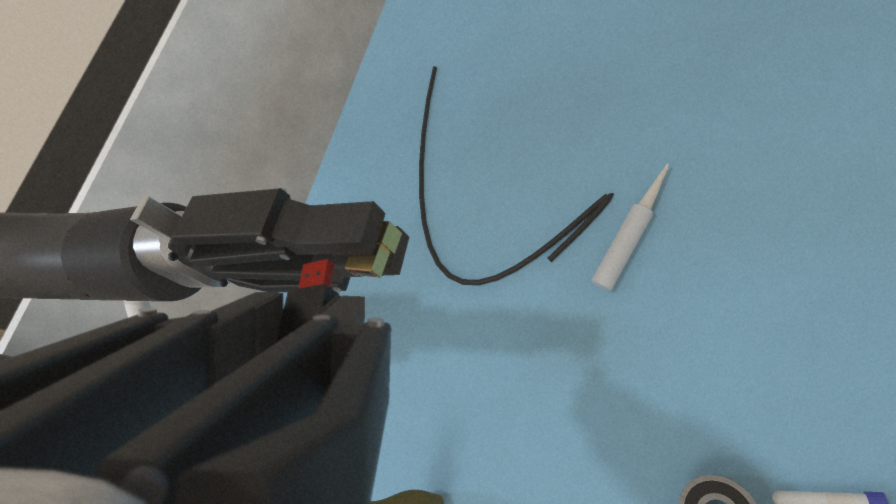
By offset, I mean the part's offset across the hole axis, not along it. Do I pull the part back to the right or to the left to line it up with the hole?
right
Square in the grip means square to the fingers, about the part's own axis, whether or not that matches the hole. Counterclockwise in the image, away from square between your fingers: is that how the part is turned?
Yes
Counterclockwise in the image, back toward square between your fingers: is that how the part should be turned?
No
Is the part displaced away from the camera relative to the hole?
No
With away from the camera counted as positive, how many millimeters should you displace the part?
20.3 mm
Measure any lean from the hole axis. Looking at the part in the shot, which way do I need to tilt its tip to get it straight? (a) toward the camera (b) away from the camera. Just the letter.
a
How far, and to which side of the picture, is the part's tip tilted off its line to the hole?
11.0° to the left
